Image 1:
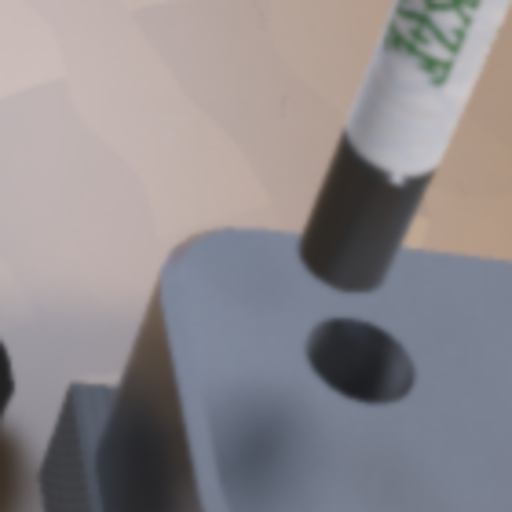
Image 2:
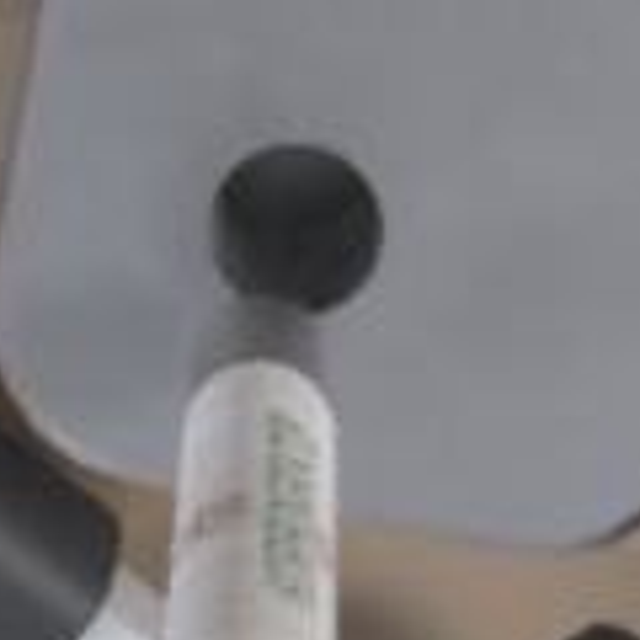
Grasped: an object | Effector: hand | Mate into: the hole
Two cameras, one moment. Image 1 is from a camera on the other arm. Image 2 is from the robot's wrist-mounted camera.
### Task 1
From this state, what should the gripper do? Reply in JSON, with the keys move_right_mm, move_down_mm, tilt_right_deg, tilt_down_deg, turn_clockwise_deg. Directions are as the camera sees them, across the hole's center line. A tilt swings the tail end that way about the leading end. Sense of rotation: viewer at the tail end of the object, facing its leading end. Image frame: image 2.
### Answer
{"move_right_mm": 1.8, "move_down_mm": -5.1, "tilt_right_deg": 0, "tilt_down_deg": -2, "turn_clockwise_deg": 0}
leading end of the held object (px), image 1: (340, 266)
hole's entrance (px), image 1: (360, 360)
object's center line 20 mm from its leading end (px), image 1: (416, 87)
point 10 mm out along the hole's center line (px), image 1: (398, 282)
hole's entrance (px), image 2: (295, 230)
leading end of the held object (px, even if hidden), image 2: (262, 359)
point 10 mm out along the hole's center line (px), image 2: (293, 270)
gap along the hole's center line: 10.3 mm
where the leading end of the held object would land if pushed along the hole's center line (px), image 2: (265, 315)
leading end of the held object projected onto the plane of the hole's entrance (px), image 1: (303, 348)
